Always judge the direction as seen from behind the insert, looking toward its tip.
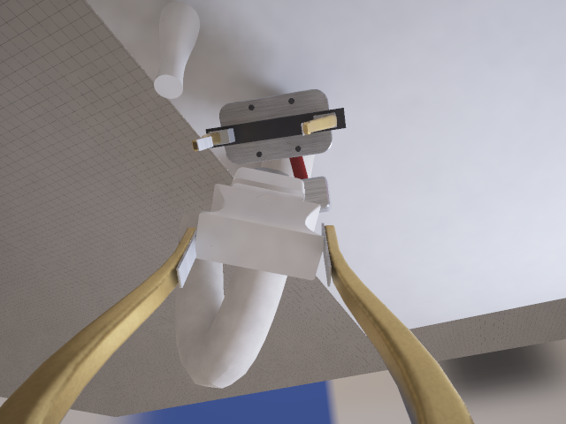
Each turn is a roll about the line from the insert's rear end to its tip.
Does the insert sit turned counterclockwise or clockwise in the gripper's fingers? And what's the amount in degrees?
clockwise, 13.5°

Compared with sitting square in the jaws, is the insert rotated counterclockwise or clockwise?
clockwise
